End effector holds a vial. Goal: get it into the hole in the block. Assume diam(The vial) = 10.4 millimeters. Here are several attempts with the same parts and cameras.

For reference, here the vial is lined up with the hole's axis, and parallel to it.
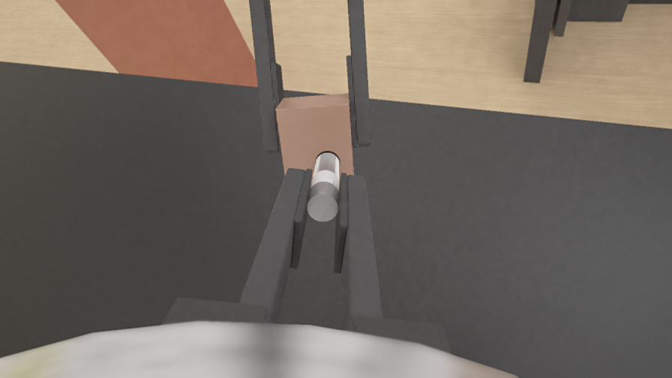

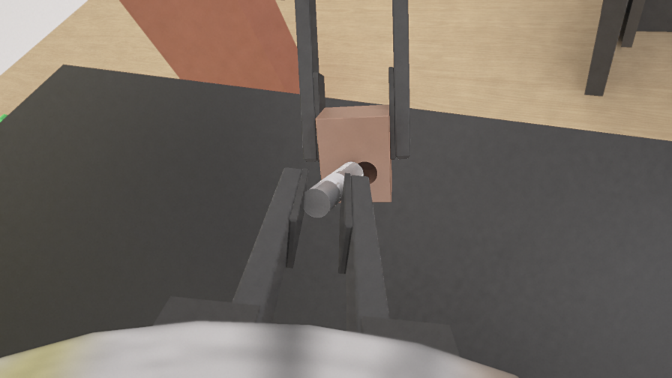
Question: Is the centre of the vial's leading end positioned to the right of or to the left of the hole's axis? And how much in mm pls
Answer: left, 5.4 mm
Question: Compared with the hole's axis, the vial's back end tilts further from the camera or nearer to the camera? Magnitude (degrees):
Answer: nearer, 3.4 degrees
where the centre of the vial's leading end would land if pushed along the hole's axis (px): (352, 172)

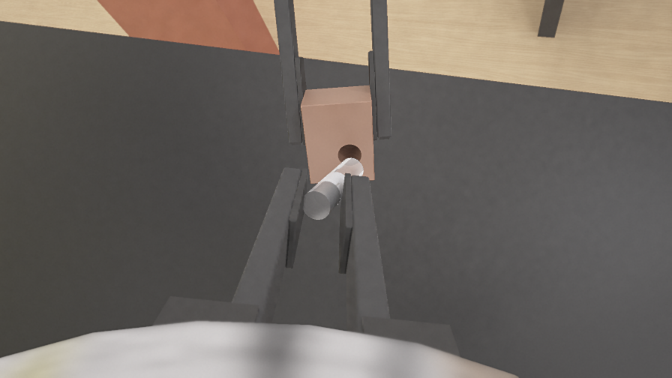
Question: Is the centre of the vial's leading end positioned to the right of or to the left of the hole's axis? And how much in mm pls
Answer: right, 1.3 mm
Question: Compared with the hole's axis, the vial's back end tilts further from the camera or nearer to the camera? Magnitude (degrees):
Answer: nearer, 10.2 degrees
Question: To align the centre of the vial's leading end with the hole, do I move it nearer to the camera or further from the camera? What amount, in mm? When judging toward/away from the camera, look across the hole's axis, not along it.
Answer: nearer, 0.6 mm
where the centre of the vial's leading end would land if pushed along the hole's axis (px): (352, 156)
